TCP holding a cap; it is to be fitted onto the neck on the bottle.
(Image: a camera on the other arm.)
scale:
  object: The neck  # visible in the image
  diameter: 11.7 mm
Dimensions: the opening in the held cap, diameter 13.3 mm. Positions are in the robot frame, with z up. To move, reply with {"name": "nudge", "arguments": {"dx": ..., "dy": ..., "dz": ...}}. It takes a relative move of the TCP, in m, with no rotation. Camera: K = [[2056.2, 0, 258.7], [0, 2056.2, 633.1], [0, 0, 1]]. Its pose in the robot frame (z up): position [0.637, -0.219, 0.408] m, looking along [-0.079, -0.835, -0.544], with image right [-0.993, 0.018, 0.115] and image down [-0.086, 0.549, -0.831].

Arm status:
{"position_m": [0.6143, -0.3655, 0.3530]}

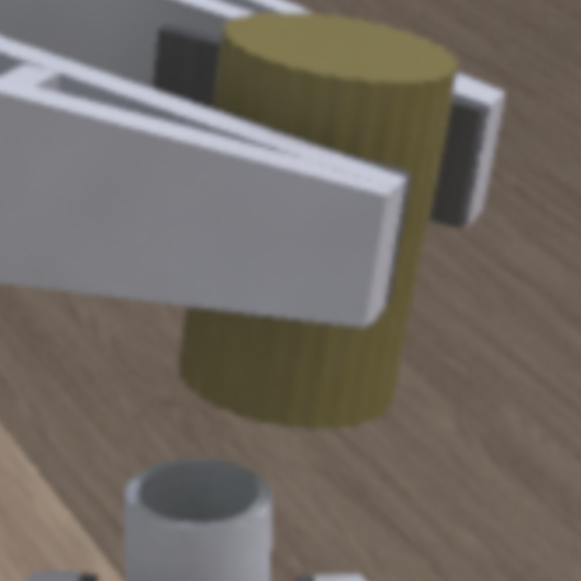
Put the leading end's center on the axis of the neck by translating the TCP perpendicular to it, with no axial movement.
{"name": "nudge", "arguments": {"dx": 0.0069, "dy": 0.0072, "dz": -0.0006}}
